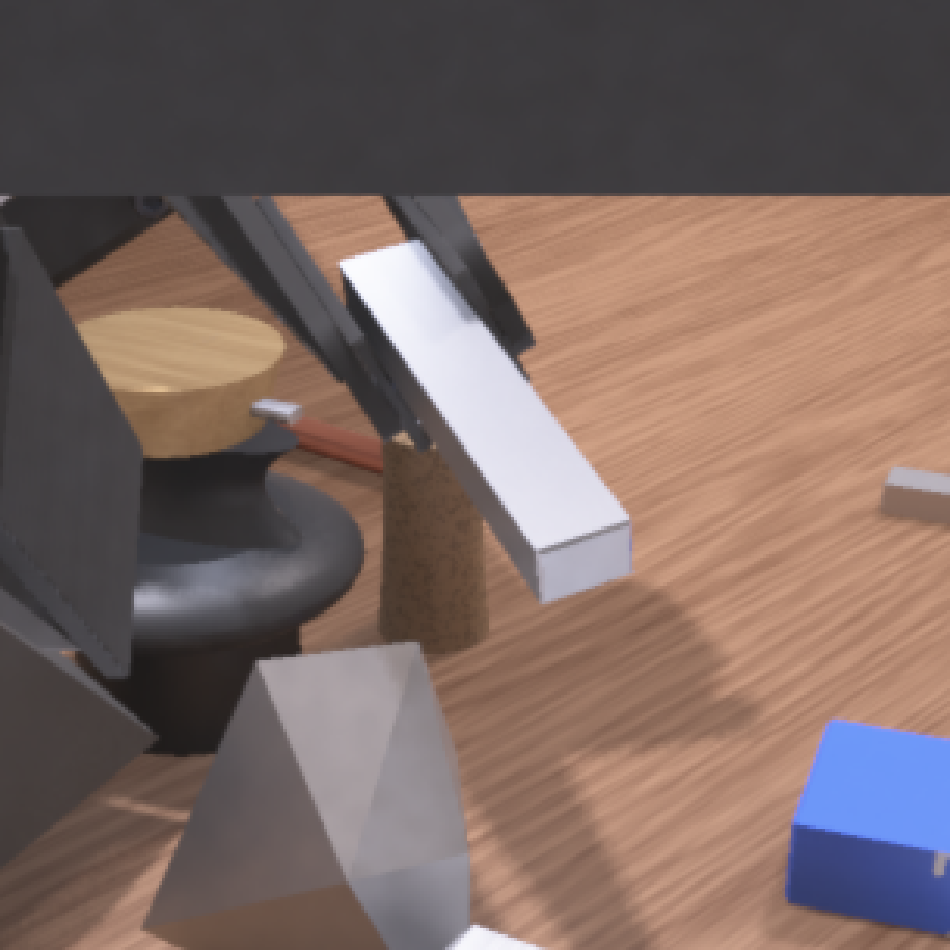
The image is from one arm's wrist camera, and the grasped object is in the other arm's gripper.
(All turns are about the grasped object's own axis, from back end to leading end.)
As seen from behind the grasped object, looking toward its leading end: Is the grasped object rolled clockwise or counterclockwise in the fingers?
counterclockwise
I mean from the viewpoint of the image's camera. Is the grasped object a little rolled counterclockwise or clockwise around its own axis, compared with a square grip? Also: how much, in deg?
clockwise, 20 deg
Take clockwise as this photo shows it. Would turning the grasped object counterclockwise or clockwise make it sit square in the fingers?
counterclockwise
